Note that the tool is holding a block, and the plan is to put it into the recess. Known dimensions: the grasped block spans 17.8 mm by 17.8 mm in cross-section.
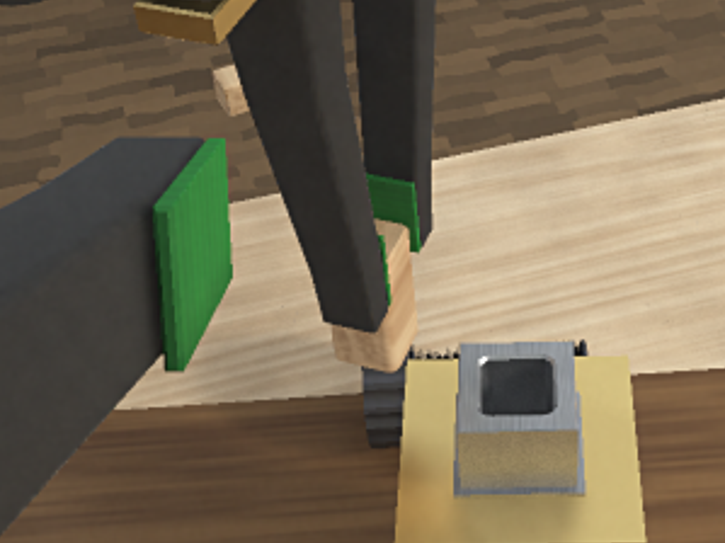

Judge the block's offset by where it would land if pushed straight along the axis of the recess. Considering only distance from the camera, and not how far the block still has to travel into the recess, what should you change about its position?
Move it closer to the camera

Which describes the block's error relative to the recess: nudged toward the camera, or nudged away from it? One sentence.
It's nudged away from the camera.

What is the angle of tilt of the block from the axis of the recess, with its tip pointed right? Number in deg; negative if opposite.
0.0

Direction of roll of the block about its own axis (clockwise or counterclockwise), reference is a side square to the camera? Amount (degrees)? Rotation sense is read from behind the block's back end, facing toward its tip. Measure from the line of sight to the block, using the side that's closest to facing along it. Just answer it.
Clockwise, 27.7°

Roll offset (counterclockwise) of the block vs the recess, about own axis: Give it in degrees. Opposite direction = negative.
-18.4

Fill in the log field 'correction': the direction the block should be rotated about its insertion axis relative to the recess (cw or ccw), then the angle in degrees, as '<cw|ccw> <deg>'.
ccw 18.4

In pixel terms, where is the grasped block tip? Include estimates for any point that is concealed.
[377, 344]

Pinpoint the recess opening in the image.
[516, 384]

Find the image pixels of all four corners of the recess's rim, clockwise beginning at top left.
[479, 357], [552, 356], [554, 412], [479, 413]

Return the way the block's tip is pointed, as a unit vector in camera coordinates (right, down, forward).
[0.03, 0.76, 0.65]

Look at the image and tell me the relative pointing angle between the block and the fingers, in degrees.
0.0°

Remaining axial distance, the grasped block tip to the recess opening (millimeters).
1.3 mm

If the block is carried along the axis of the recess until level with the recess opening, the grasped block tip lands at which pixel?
[377, 347]
